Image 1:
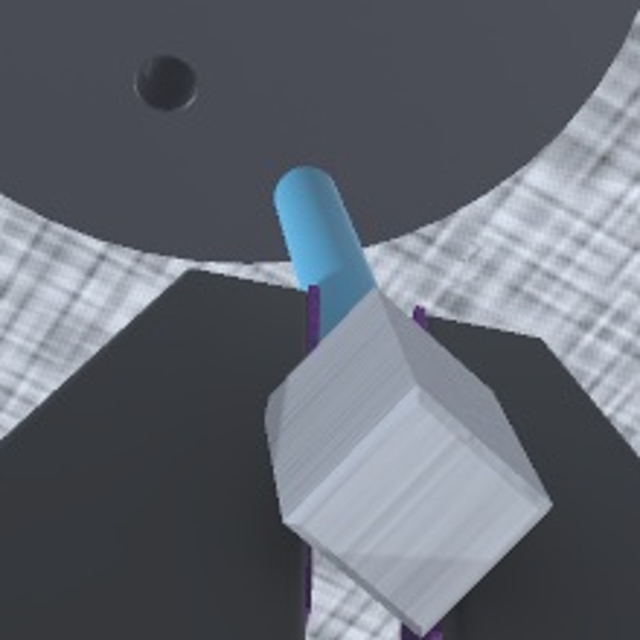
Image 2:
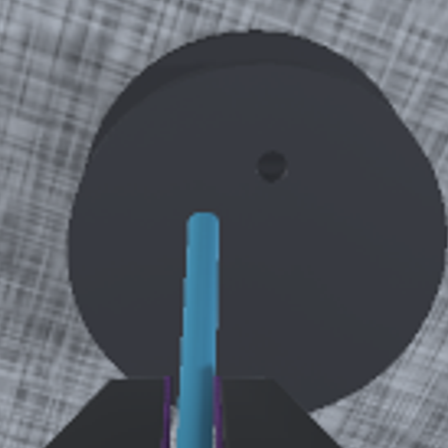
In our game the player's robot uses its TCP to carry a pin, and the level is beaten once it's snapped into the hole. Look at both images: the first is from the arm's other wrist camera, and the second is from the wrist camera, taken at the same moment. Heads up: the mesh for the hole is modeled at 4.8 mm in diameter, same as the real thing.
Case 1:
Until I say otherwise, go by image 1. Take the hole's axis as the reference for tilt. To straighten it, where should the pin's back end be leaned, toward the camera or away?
It should be leaned away from the camera.
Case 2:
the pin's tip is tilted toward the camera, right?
no
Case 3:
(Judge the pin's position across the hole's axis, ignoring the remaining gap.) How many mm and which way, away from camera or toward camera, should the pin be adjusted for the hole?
1.8 mm away from the camera.
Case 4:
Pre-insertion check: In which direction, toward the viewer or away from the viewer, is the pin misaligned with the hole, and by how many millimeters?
Toward the viewer, 1.8 mm
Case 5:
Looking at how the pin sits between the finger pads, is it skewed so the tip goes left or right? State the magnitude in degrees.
left, 2°
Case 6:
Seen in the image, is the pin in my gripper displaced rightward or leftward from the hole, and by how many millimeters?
Rightward, 11.5 mm
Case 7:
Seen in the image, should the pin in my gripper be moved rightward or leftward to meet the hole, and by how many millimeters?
Leftward, 11.5 mm
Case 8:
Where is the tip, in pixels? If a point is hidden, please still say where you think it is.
(305, 196)
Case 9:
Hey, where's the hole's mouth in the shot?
(165, 84)
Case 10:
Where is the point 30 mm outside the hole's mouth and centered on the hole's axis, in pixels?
(129, 293)
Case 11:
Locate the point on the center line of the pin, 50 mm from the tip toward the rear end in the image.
(383, 413)
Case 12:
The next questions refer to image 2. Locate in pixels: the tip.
(203, 222)
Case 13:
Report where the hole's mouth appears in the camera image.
(271, 167)
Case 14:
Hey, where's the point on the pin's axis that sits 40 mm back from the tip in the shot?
(195, 436)
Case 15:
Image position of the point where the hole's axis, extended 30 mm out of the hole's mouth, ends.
(287, 235)
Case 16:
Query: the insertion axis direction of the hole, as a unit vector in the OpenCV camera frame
[0.00, -0.53, 0.85]
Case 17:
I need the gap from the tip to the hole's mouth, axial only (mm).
17.5 mm
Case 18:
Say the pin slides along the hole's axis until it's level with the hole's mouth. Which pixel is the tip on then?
(202, 184)
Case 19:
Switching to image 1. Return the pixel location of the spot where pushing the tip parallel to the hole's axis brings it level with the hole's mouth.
(311, 82)
